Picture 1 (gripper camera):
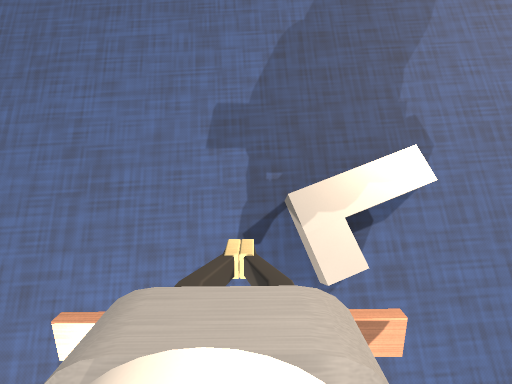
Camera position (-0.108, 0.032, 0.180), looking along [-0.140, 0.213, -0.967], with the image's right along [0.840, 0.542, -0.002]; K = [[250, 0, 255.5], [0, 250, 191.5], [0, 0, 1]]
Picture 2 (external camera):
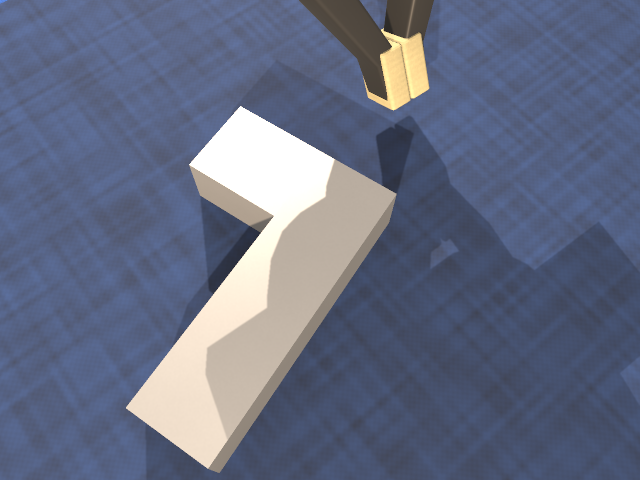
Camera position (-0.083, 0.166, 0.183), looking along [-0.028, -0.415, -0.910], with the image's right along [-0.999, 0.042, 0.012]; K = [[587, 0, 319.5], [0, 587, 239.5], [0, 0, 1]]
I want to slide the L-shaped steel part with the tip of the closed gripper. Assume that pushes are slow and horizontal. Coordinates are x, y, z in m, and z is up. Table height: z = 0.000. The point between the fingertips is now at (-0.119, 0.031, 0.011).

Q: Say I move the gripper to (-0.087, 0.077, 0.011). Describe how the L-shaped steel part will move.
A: It slides along with almost no turn.
